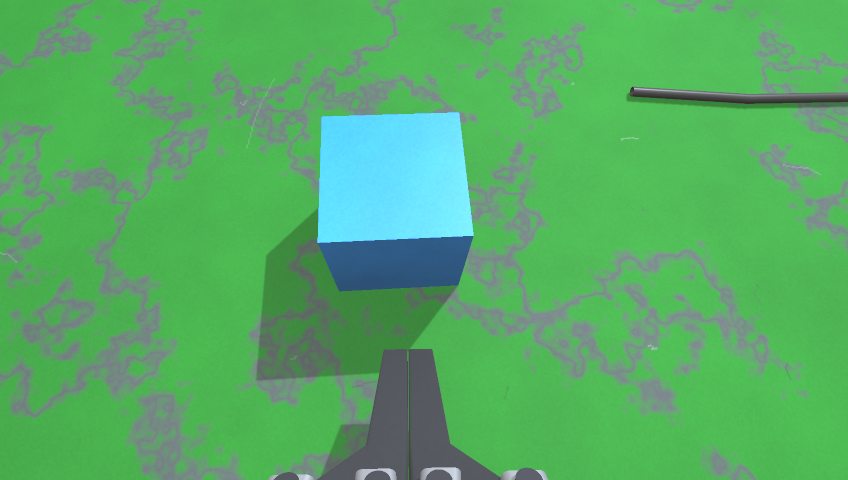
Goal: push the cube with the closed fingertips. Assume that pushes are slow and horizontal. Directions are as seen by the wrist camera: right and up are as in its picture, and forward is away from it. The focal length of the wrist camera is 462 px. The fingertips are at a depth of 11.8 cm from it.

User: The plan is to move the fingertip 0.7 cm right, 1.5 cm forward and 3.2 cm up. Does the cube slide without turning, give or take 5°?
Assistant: No
